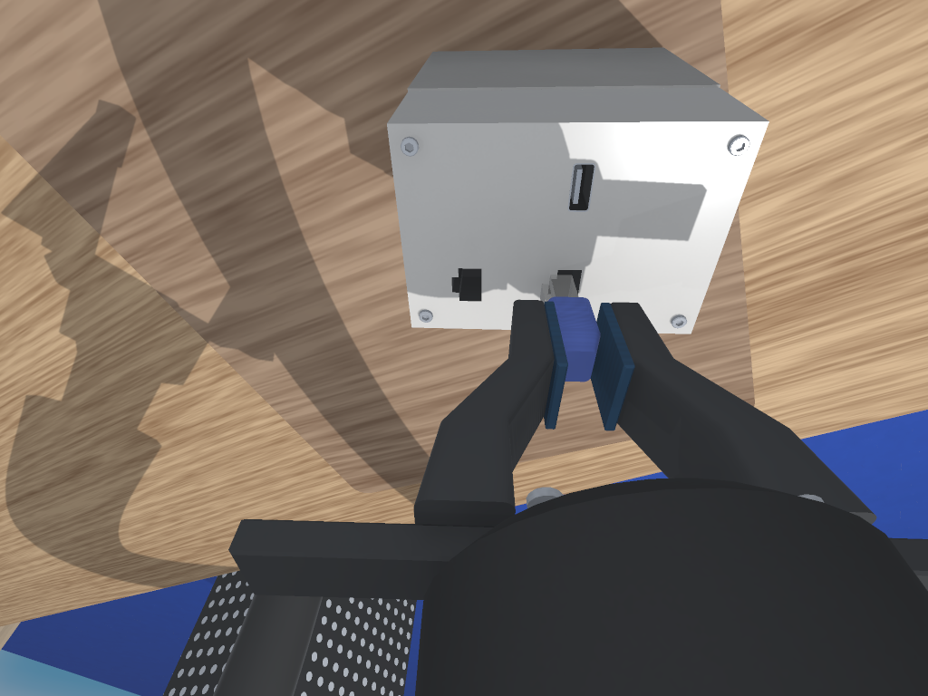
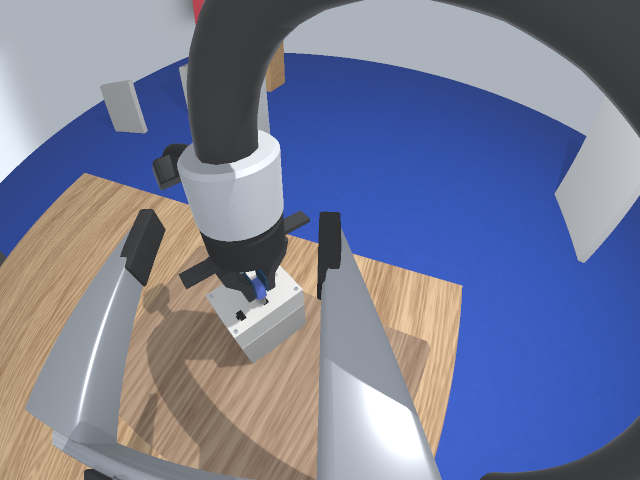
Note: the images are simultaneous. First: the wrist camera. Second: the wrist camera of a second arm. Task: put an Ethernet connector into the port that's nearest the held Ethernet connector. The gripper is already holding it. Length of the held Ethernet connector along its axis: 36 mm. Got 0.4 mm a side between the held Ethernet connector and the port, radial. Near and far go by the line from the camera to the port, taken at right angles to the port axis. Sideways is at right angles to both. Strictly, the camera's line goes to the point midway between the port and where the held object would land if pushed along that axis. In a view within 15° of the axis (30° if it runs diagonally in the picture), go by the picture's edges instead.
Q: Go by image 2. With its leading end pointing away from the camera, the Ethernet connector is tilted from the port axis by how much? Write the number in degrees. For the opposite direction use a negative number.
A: -3
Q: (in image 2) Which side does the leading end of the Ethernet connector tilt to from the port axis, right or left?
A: Left
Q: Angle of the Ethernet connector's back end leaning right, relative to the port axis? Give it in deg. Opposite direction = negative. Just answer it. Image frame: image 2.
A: 2
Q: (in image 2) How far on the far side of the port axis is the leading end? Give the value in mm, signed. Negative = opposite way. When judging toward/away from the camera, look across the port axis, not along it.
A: -1.1
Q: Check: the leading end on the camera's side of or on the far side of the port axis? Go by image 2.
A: Camera's side
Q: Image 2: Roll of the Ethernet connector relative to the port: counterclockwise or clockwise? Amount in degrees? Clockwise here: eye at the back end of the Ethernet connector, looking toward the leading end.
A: 2° clockwise
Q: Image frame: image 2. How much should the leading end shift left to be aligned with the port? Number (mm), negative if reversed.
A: -2.8
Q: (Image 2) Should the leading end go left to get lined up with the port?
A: No
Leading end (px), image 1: [558, 290]
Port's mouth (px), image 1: [567, 286]
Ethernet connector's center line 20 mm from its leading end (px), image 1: [567, 328]
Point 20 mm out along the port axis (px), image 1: [574, 325]
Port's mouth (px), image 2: [263, 300]
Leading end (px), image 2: [261, 300]
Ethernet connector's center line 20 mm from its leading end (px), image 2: [258, 291]
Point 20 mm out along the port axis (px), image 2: [260, 291]
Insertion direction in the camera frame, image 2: [-0.02, 0.65, 0.76]
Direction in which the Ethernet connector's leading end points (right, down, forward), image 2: [-0.03, 0.69, 0.72]
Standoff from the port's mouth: 2.1 mm
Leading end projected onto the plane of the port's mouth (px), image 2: [261, 301]
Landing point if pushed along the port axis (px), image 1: [557, 287]
